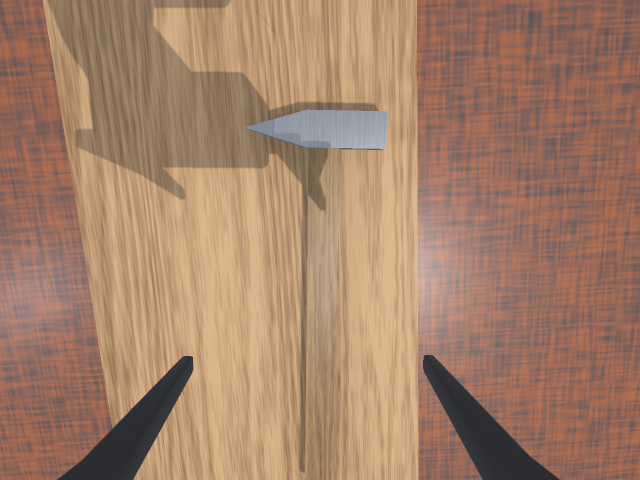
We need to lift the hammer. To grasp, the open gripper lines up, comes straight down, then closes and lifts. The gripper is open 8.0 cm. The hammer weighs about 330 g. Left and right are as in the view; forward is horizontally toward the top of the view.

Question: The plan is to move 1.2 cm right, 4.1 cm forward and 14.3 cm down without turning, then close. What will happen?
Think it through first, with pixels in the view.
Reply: Open fingertips: (267, 203) and (385, 204)
Their height above the table: 0.9 cm
Way in: clear.
The fingers overlap it by 0.8 cm from their tips.
Width at the pads: 2.0 cm
Once gripped, the pads press on it head-on.
Weight: about 330 g
Center of mass: (327, 165), 2.6 cm horizontally from the middle of where it's gripped
The pads can hold that.
Answer: It's held firmly, and lifts cleanly.
